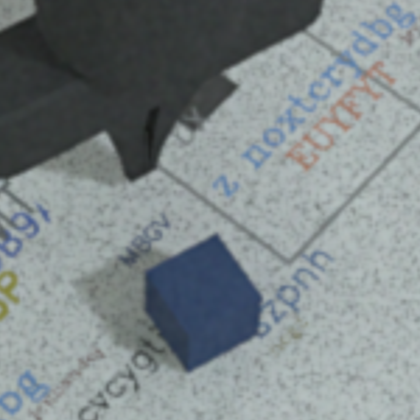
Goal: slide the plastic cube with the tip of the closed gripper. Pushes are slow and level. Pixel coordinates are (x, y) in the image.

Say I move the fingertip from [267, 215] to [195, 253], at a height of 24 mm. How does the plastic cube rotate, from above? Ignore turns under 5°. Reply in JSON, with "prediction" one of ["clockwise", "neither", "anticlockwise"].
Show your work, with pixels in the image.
In the image, it goes mostly left.
The center of mass is at [202, 303]. Projected to the push's height, it's at [203, 291].
The push's line passes above the center of mass.
Pushing left, above the center of mass, turns it counterclockwise.
Answer: {"prediction": "anticlockwise"}
